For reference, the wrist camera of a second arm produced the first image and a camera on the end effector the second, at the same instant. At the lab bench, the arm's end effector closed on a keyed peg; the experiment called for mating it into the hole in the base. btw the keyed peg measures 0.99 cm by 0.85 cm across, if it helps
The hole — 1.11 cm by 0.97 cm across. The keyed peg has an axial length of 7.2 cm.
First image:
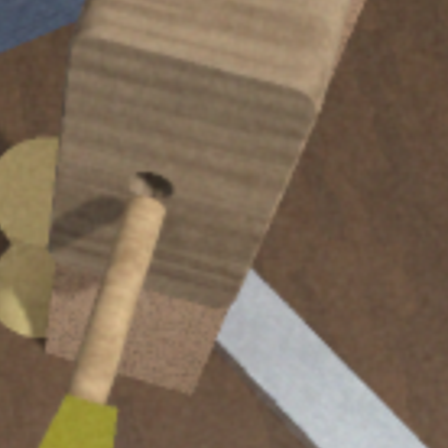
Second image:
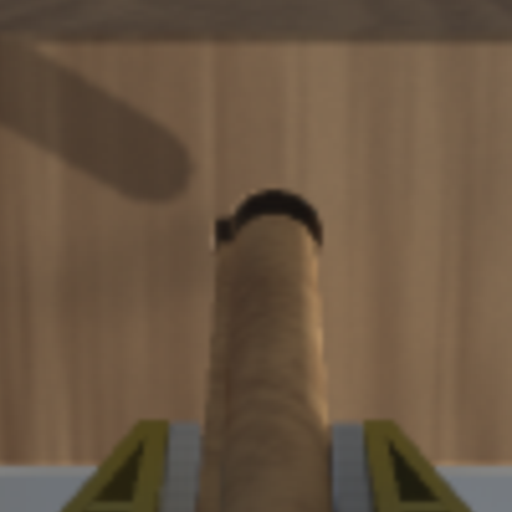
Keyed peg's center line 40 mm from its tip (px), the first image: [93, 371]
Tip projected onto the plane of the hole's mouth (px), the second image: [273, 237]
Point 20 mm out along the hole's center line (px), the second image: [274, 301]
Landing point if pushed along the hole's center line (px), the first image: [152, 186]
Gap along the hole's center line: 4.9 mm
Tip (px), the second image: [273, 253]
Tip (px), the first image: [146, 205]
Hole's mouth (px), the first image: [150, 186]
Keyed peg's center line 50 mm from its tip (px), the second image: [275, 460]
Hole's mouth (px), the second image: [273, 234]
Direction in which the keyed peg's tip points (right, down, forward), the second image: [0.00, -0.29, 0.96]
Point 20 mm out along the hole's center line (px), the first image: [125, 265]
